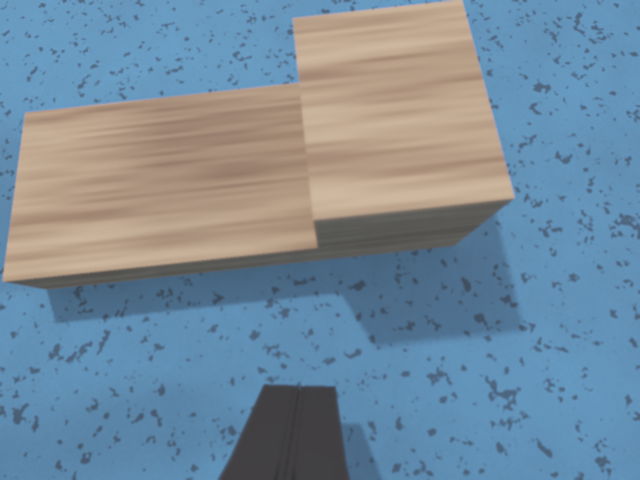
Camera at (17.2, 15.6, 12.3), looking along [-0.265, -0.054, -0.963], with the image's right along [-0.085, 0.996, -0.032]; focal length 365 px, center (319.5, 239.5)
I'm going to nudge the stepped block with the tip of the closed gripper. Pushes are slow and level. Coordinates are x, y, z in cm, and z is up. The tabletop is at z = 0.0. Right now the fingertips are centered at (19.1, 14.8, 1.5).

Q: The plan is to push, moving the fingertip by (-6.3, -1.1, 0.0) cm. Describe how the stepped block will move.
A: It slides along with almost no turn.
